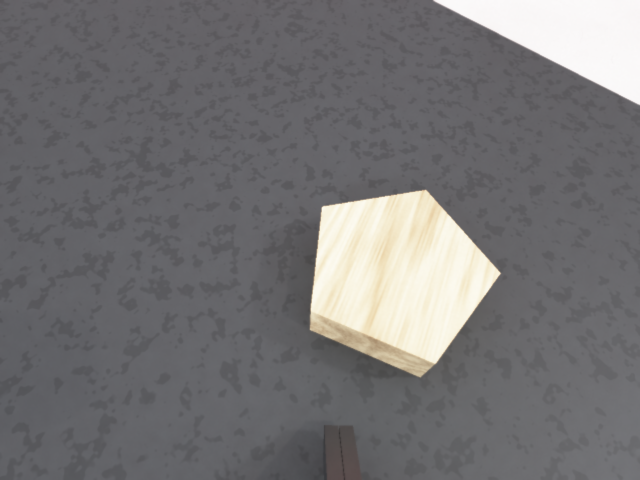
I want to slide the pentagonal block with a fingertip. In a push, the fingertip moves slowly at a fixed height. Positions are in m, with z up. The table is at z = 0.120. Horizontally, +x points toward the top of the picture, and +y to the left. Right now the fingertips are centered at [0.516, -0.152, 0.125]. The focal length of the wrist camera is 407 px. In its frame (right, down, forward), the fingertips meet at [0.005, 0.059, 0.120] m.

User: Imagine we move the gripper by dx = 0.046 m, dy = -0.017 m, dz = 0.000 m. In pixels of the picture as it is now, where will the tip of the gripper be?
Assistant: [383, 295]

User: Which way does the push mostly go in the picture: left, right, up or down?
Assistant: up

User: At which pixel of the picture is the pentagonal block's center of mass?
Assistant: [393, 274]

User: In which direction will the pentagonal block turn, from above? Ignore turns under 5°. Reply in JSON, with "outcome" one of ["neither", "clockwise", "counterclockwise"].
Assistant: {"outcome": "neither"}

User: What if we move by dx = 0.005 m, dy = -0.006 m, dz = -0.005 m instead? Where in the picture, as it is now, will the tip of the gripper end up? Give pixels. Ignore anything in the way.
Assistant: [355, 422]

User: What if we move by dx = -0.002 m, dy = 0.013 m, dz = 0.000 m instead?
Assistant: [294, 445]

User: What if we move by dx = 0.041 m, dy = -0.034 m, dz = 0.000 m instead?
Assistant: [431, 309]
